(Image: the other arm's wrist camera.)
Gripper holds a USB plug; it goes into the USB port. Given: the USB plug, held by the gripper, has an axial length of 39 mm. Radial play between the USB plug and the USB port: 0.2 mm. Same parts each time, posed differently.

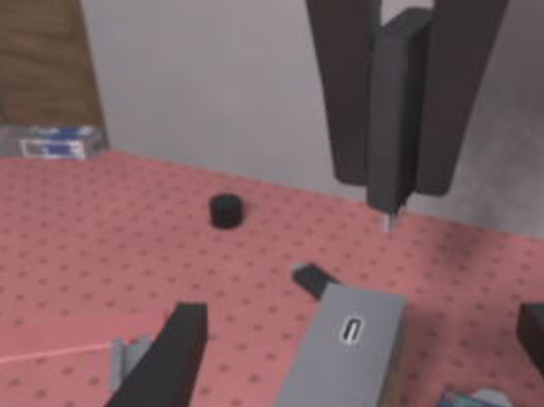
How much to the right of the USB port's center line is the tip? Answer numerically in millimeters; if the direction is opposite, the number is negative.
7.2
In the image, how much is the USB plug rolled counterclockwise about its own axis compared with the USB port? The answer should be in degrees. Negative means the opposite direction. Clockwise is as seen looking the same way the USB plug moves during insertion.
-17
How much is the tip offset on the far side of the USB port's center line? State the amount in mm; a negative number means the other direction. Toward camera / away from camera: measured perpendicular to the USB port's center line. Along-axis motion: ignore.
-3.6
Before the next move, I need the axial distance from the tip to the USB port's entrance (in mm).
31.7

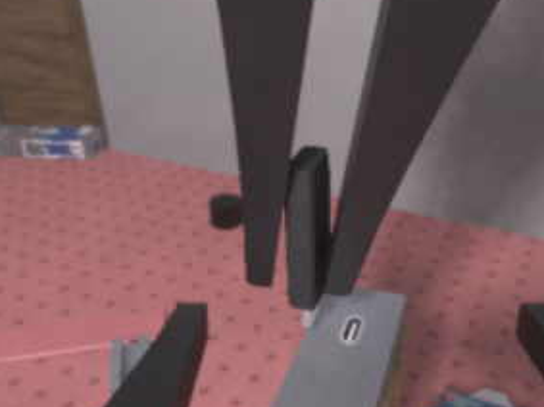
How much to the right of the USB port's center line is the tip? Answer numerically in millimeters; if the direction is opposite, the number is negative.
-9.7
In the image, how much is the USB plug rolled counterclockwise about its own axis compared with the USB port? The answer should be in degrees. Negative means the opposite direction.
-1
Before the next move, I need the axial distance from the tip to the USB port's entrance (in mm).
3.8

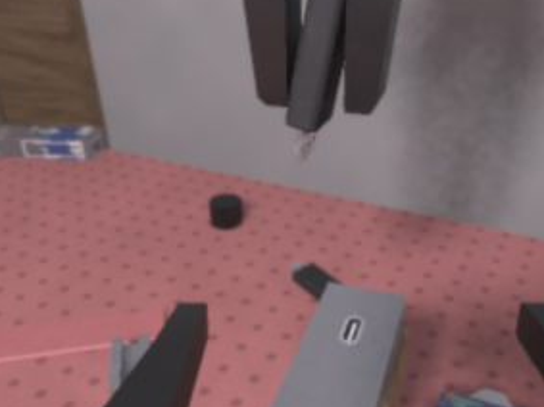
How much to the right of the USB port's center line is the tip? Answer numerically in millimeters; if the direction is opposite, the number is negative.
-11.4
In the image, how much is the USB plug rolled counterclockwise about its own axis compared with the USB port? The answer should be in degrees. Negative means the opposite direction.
0
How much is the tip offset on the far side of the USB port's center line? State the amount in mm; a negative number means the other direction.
1.2
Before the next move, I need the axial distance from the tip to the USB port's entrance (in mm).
42.9

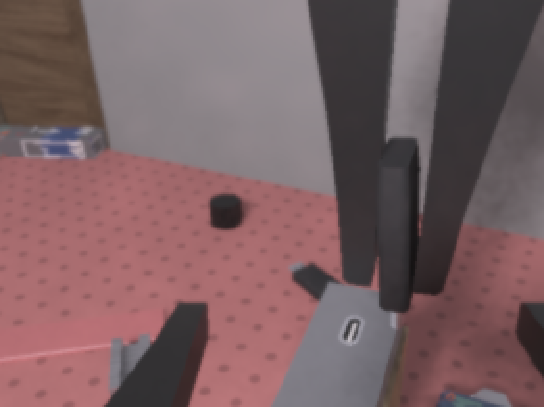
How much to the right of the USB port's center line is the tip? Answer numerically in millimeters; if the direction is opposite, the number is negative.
10.3
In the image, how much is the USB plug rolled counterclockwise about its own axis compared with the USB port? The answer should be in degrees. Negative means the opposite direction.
-1
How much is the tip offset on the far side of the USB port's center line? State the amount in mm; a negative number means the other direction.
-4.7
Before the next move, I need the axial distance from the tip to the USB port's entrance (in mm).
8.7

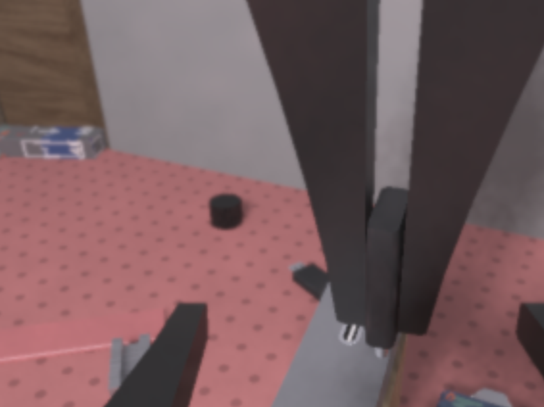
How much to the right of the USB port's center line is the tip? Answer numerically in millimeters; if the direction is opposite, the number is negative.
7.6
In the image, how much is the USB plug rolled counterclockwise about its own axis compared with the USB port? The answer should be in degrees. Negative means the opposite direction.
-1
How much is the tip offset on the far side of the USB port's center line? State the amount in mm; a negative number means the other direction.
-5.1
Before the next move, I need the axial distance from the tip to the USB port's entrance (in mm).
0.9

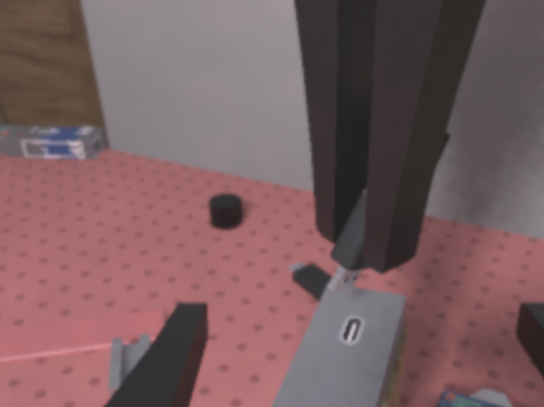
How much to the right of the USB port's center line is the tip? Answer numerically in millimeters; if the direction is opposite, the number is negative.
-3.2
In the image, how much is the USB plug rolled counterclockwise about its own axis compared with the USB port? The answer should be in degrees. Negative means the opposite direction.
-25
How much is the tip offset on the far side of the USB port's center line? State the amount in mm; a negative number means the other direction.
-1.9
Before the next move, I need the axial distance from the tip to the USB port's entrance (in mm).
13.1

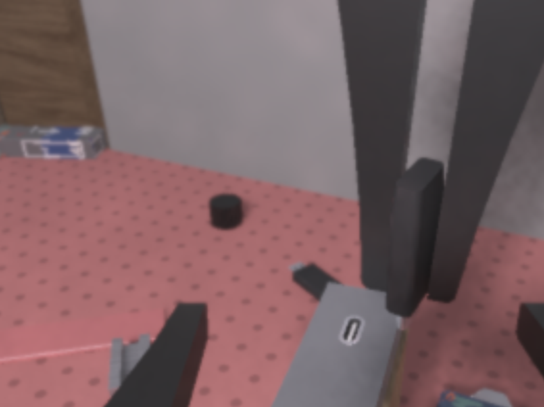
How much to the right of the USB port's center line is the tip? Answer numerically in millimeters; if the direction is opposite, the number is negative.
12.6
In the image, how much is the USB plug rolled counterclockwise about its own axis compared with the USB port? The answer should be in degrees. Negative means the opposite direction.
-16
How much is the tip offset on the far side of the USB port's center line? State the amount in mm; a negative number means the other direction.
3.3
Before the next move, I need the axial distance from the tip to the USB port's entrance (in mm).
2.1
